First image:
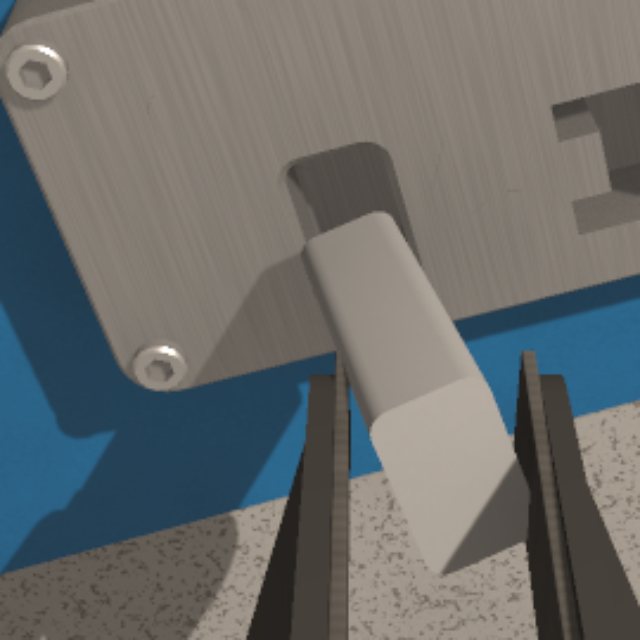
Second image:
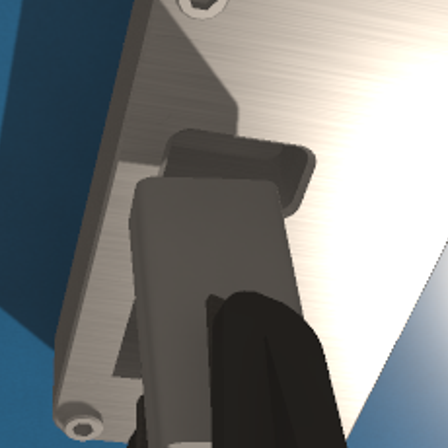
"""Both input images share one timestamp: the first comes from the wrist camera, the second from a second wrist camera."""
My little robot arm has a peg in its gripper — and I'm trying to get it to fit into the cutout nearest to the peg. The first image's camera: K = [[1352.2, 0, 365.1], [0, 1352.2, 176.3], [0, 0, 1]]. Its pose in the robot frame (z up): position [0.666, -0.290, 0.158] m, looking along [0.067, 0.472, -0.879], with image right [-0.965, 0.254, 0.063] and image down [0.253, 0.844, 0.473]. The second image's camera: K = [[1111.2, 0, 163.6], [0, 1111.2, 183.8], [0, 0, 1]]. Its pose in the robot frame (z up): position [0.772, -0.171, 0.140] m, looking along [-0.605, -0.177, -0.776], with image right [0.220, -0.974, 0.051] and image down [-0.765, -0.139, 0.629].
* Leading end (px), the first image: [370, 294]
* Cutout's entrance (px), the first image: [351, 227]
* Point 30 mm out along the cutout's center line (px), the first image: [367, 377]
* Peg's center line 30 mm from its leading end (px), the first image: [434, 428]
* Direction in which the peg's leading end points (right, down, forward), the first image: [-0.20, -0.36, 0.91]
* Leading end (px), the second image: [202, 206]
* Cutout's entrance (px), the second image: [234, 175]
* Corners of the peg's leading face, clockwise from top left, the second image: [137, 175], [280, 180], [262, 234], [126, 230]
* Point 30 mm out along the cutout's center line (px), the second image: [259, 329]
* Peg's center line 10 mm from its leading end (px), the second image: [210, 264]
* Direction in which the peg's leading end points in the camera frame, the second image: [-0.09, -0.76, 0.65]
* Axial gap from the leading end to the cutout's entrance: 7.2 mm
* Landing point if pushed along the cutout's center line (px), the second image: [198, 173]
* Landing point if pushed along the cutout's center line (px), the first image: [366, 262]

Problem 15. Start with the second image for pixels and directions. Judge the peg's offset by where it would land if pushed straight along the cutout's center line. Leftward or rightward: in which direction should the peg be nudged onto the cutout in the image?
Rightward

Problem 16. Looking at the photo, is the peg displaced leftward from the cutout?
Yes

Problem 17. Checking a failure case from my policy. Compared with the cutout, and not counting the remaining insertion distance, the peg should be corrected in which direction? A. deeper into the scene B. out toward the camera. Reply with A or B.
A

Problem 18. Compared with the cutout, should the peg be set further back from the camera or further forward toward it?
Further back

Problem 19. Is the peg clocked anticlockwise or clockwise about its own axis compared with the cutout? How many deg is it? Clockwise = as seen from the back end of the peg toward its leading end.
Anticlockwise, 4.7 degrees

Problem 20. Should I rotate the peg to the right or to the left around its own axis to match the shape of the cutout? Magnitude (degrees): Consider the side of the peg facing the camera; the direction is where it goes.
Right, 4.7 degrees

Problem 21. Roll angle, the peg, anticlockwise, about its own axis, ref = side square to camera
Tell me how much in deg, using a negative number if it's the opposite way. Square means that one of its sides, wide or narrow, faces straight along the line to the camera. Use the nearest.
-15.5

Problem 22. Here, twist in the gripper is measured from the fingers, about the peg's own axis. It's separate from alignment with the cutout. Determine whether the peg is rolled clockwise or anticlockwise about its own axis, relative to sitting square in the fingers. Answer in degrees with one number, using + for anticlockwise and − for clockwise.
20.3

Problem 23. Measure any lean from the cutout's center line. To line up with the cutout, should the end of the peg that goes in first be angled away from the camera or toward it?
away

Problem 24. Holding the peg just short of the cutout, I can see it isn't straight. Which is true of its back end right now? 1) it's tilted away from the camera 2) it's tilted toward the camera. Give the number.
1

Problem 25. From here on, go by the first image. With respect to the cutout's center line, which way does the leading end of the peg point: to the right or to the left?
Left

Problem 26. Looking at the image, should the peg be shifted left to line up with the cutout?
Yes

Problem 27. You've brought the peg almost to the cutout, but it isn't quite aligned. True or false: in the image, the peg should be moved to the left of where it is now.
True
